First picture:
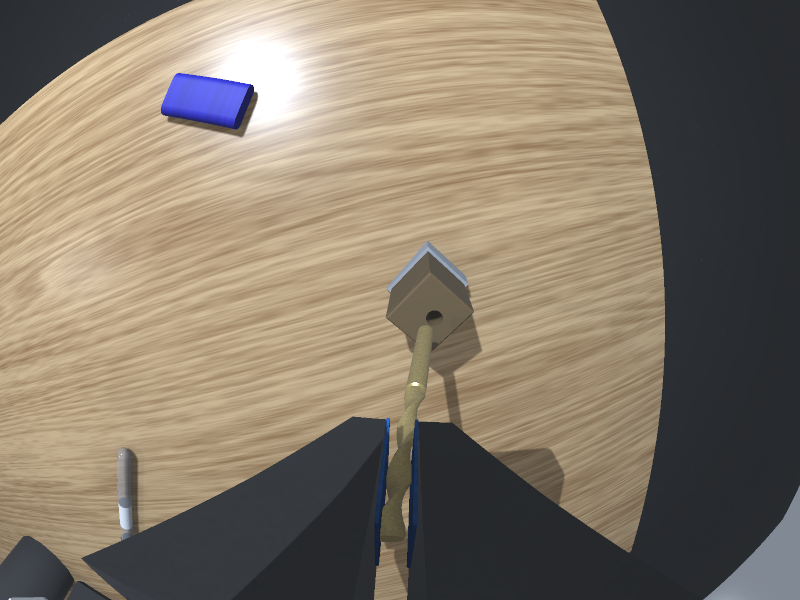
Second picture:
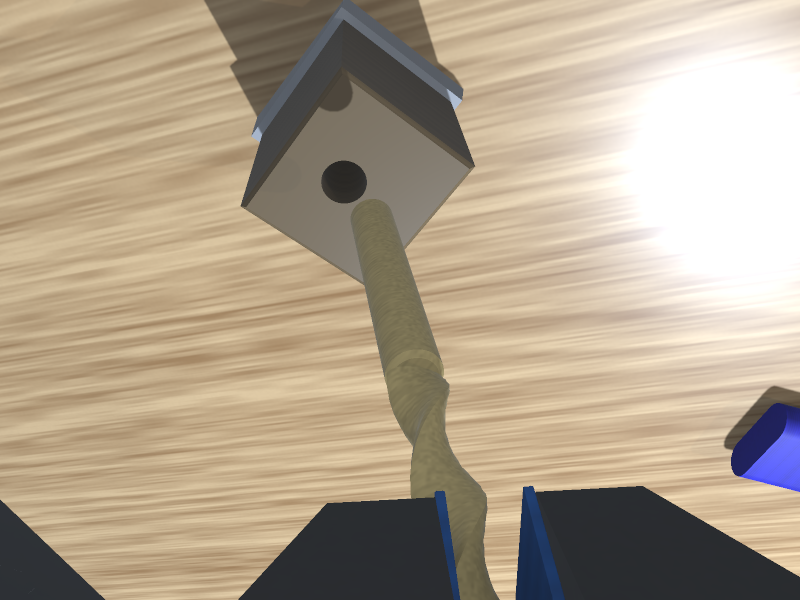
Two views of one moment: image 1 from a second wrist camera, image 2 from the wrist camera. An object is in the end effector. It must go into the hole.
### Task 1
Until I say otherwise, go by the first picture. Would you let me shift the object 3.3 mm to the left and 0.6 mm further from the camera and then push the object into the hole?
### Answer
Not yet. That move goes the wrong way. Swing the object's back end 5° to the right, pivoting on its leading end. Move the object 3.3 mm to the right and 0.6 mm further from the camera. Then guide it straight in.
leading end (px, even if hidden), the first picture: (425, 331)
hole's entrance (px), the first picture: (434, 318)
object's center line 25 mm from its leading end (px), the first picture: (418, 373)
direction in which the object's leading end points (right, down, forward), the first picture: [0.13, -0.37, 0.92]
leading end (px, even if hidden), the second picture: (371, 216)
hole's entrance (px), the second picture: (344, 182)
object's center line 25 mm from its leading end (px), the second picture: (400, 324)
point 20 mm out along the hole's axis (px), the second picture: (342, 249)
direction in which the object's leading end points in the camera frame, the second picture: [-0.14, -0.49, 0.86]
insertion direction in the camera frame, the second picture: [-0.05, -0.50, 0.87]
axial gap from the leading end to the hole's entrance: 11.3 mm
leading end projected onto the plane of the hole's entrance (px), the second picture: (369, 182)
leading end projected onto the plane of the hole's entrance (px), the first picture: (425, 317)
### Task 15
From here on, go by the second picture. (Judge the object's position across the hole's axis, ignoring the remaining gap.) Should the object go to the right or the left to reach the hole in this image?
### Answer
The left
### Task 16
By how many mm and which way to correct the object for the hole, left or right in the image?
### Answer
3.4 mm left
